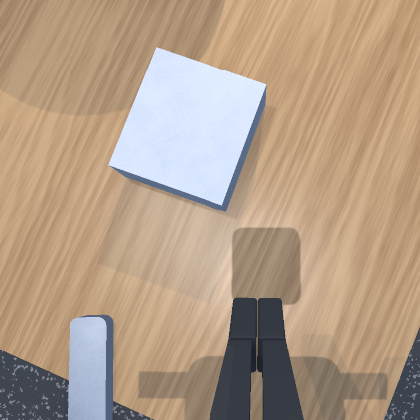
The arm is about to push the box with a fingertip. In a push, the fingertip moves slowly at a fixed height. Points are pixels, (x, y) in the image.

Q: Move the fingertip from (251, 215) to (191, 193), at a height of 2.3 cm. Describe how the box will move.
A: It slides, and turns clockwise by about 25° (seen from above).
